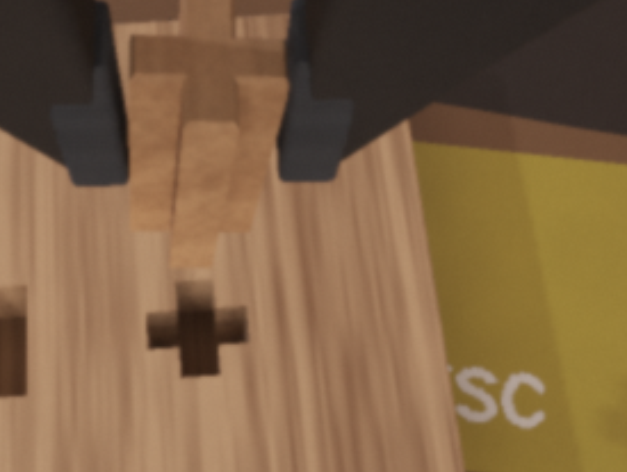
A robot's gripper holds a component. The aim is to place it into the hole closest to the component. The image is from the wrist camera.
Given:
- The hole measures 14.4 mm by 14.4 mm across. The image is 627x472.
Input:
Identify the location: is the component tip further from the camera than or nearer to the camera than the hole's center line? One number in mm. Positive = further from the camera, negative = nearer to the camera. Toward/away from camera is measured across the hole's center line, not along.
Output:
3.8
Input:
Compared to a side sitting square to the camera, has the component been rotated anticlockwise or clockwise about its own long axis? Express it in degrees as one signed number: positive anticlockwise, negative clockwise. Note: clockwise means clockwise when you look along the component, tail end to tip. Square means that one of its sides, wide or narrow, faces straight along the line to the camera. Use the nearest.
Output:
7
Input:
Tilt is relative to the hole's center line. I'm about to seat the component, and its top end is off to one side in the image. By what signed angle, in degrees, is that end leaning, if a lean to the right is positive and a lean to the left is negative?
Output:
5°
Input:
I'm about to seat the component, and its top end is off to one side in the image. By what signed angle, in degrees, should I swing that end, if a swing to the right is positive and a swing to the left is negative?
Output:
-5°
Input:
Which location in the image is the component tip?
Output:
(189,214)
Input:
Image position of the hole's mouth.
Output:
(197,327)
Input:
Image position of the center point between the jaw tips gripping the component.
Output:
(203,154)
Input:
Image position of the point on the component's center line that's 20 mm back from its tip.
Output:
(201,120)
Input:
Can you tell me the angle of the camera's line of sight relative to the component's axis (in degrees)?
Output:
26
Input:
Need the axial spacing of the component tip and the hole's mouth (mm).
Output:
28.7
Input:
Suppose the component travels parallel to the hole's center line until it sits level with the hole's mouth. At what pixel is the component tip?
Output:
(194,302)
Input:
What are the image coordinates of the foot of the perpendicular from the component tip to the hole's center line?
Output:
(192,245)
